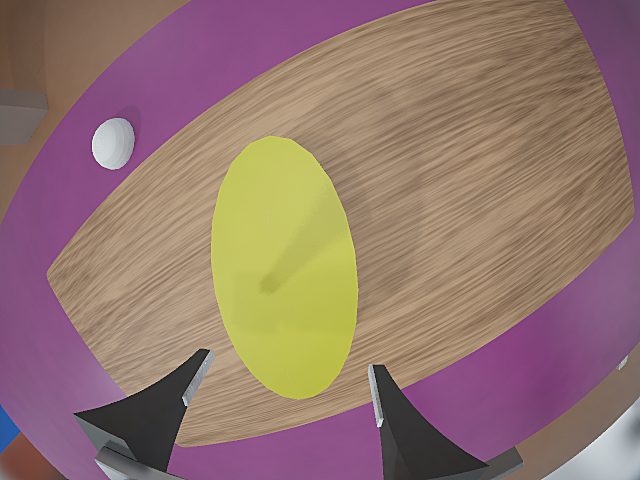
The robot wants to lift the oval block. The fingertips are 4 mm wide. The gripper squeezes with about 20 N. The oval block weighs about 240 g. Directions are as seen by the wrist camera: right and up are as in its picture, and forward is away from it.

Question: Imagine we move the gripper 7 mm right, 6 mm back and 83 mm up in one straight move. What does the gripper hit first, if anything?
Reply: Nothing
